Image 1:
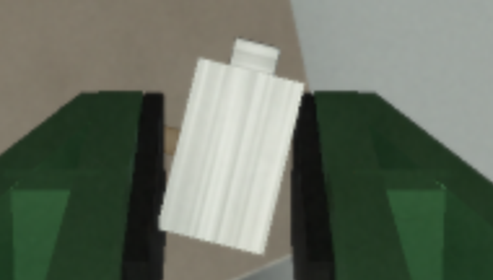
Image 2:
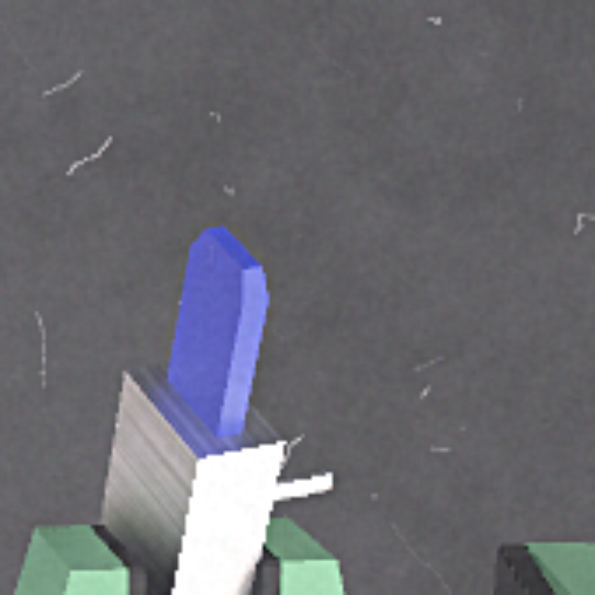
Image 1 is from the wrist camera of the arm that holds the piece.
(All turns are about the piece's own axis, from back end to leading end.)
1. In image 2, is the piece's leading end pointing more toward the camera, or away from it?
Toward

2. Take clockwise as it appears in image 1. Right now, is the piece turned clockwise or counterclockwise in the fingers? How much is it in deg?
14° clockwise

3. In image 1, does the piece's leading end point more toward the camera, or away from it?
Away
